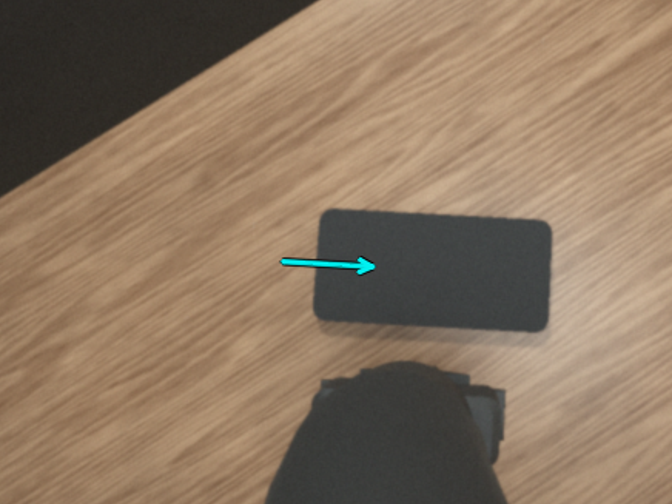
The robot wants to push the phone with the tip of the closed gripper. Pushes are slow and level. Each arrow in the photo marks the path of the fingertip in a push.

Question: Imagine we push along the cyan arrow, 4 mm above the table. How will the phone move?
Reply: It slides along with almost no turn.
